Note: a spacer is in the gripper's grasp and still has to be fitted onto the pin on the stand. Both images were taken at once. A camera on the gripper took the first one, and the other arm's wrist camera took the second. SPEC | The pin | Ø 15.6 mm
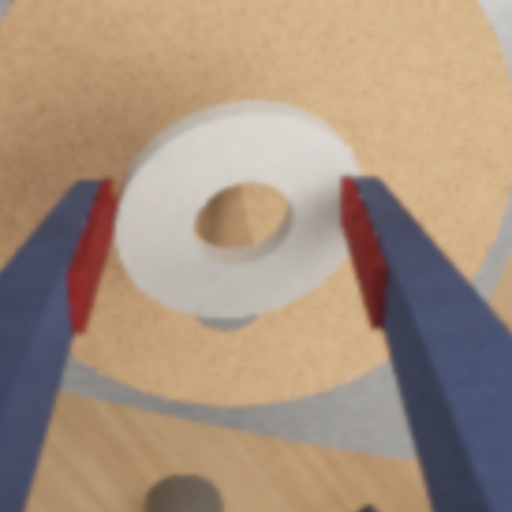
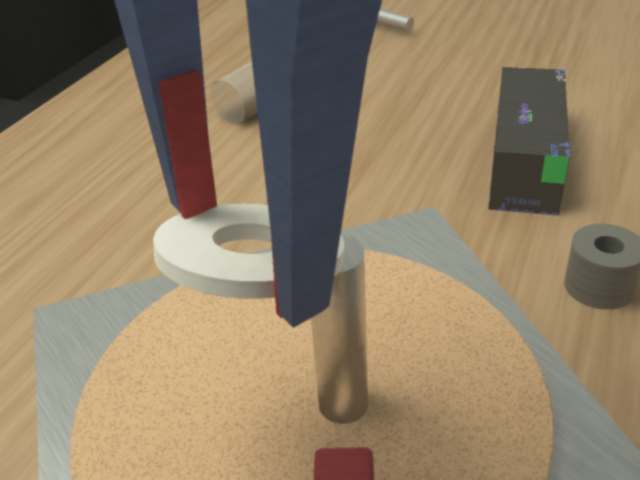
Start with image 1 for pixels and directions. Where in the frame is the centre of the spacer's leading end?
(238, 209)
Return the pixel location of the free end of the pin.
(227, 298)
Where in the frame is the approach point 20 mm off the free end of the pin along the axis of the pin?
(235, 349)
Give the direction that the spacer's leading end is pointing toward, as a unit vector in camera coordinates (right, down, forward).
[-0.16, -0.45, 0.88]
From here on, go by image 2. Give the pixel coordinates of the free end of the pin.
(334, 253)
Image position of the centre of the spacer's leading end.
(249, 254)
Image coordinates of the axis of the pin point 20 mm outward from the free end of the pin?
(330, 189)
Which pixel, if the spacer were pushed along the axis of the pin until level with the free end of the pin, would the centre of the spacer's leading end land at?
(255, 290)
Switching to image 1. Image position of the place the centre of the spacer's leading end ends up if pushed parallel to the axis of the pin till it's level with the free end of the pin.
(233, 187)
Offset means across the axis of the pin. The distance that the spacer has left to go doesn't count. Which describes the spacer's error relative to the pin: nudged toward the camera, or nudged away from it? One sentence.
It's nudged toward the camera.
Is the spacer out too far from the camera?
No
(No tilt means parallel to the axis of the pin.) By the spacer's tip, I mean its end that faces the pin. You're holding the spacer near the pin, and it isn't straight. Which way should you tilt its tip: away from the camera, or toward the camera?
away
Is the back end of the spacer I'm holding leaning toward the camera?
No.
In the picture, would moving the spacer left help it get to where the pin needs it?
Yes
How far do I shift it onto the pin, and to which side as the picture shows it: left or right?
5.2 mm to the left
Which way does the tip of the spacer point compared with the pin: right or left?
Left
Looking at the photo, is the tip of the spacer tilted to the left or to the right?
To the left.
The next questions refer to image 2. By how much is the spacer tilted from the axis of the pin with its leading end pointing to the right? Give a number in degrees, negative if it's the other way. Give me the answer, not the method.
-8
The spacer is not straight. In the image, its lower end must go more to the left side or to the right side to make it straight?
right
